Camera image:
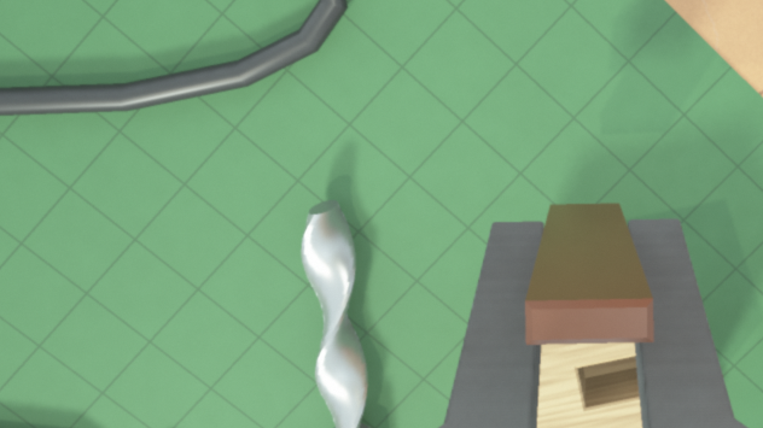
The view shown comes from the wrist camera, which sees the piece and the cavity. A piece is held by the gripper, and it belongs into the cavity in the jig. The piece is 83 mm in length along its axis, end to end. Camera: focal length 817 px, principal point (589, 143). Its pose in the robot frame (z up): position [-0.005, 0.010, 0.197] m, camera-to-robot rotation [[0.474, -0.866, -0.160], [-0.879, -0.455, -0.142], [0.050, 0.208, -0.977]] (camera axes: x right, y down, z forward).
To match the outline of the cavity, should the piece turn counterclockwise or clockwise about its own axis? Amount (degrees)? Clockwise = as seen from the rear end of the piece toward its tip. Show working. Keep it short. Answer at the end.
Across its tip, its midline runs from (554, 215) to (615, 214)
Matched to the cavity, that would run from (554, 221) to (615, 208)
So it's rolled about 11° clockwise
So: 11° counterclockwise
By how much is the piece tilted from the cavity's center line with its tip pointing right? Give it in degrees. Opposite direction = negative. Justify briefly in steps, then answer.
Tip at (585, 215)
50 mm back along its center line: (587, 264)
If it were straight, that would be at (585, 243)
The difference has a component of 1.3 px right
At about 6.43 px/mm, that's 1.3 / 6.43 = 0.2 mm
Its rear end leans asin(0.2 / 50) = 0° that way
So: 0
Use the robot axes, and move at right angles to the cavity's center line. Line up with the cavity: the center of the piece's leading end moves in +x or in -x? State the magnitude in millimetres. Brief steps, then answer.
Move right ≈ 8.4 mm, along [0.47, -0.88, 0.04]
Move down in the image ≈ 36.4 mm, along [-0.87, -0.46, 0.21]
x: 8.4 × 0.47 + 36.4 × -0.87 = -27.7 mm
So: 27.7 mm -x
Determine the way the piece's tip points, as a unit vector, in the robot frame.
[-0.11, -0.10, -0.99]
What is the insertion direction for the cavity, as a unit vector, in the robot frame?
[-0.16, -0.14, -0.98]
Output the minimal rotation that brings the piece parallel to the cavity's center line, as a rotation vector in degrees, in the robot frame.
[-2, 3, 0]
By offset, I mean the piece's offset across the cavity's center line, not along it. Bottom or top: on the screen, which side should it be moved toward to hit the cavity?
bottom
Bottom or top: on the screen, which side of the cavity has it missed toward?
top
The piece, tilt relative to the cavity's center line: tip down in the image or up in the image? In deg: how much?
4° up
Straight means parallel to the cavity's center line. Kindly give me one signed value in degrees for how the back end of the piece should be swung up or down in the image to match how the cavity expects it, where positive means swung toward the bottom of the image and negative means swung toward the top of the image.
-4°
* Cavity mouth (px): (623, 379)
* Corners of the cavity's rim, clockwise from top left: (577, 368), (660, 351), (668, 391), (585, 408)
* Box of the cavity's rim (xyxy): [577, 351, 668, 408]
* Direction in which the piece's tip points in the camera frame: [-0.01, -0.06, 1.00]
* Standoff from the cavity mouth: 2.2 mm
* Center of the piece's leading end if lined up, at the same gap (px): (623, 382)
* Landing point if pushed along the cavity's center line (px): (585, 214)
